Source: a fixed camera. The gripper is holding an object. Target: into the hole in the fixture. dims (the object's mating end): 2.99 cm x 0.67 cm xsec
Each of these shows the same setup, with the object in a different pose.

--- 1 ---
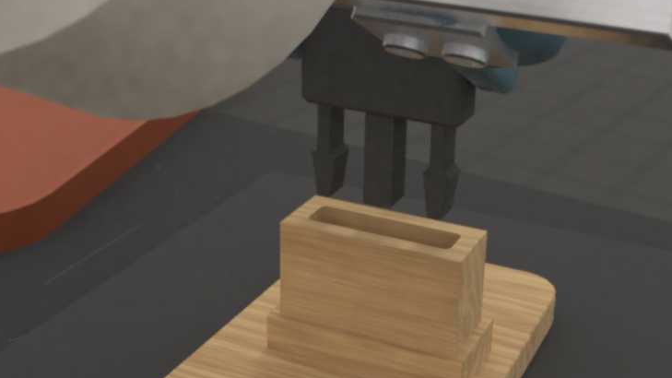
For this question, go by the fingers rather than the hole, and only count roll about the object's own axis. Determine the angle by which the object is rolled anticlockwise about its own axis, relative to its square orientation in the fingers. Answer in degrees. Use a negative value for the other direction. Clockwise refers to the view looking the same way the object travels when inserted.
0
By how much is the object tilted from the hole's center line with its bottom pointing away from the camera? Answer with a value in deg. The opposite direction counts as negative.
0
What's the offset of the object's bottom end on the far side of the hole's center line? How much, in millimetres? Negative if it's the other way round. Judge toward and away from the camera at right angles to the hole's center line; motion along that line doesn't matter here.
2.9
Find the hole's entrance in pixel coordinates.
x=383, y=226
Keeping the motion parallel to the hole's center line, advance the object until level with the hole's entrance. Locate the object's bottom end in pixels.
x=383, y=220

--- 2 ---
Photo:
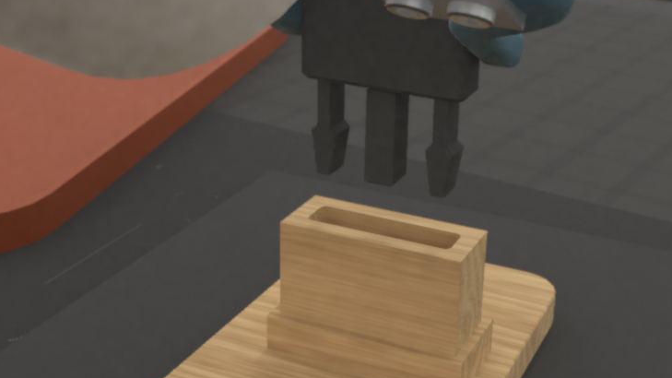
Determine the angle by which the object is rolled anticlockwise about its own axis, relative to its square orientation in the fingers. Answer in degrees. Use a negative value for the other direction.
0
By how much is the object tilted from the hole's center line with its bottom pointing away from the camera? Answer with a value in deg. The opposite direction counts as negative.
0
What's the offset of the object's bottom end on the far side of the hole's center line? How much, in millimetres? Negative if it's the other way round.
0.0
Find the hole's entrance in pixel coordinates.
x=383, y=226
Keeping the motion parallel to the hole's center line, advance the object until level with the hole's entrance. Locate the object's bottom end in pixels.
x=383, y=226

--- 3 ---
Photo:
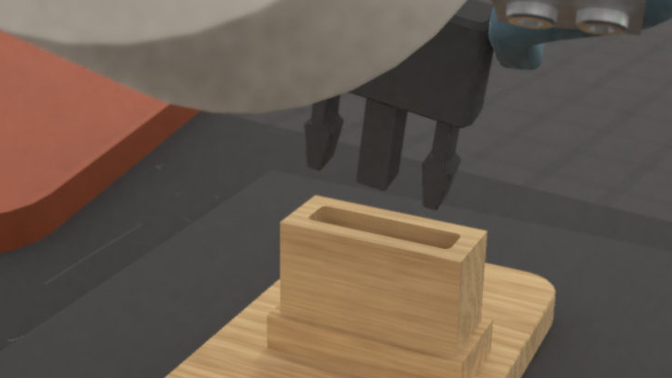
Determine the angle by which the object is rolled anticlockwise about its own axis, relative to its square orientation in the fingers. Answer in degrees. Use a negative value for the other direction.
-9
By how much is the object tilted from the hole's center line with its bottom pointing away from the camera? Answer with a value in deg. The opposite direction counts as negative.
13
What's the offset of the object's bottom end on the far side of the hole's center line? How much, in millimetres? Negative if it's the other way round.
-4.2
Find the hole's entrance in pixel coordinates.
x=383, y=226
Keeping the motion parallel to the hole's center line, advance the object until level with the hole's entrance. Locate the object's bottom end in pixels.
x=375, y=235
